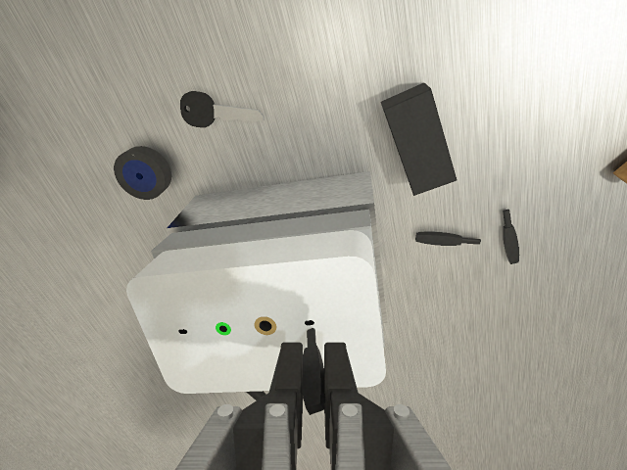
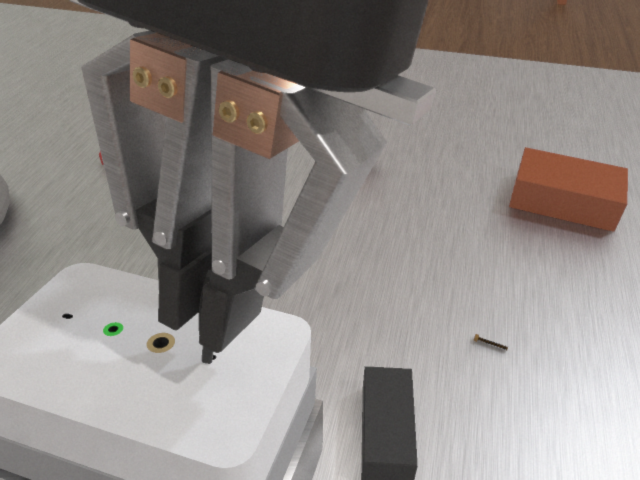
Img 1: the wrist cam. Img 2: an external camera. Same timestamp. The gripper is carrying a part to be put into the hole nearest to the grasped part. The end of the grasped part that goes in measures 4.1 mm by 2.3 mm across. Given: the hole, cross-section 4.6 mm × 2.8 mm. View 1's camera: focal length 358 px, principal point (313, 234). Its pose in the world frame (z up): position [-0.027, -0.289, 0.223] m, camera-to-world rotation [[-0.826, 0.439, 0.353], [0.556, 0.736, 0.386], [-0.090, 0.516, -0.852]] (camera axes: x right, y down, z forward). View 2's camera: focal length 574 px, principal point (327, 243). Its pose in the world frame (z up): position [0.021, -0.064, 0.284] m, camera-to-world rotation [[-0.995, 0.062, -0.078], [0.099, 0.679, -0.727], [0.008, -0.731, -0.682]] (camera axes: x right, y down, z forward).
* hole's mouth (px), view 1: (309, 322)
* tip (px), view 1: (310, 330)
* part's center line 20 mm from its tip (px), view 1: (312, 361)
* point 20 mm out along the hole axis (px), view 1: (303, 353)
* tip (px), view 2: (206, 361)
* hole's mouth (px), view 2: (210, 356)
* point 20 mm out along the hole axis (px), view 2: (206, 318)
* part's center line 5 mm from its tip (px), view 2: (207, 352)
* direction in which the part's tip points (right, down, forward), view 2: [-0.19, 0.77, 0.61]
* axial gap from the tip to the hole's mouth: 1 mm
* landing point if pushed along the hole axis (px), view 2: (207, 363)
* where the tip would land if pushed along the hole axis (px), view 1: (311, 328)

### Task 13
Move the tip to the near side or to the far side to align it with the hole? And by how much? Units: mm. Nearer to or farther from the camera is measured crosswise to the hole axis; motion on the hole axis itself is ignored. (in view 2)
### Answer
3 mm to the far side

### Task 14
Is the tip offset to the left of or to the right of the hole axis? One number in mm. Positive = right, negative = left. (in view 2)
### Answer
-2

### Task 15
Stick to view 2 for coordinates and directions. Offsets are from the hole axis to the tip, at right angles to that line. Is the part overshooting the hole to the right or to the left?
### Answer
left

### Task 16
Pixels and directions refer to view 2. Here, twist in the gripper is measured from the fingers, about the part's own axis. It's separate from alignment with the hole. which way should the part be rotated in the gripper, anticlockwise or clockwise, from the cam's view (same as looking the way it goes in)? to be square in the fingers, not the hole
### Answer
clockwise

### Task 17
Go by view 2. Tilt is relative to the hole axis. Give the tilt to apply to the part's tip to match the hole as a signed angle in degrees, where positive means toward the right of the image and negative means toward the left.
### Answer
+8°

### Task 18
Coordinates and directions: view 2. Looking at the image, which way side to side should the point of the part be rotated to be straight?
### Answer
Right

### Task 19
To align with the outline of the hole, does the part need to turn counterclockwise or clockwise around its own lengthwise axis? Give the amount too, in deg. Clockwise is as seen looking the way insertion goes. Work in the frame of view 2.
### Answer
Can't tell exactly from this view: somewhere between 21 deg clockwise and 8 deg counterclockwise. I'd look again from closer, or from another side.

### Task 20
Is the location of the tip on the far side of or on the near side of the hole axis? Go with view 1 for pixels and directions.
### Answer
far side

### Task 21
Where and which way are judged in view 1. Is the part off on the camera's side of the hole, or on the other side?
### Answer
the other side
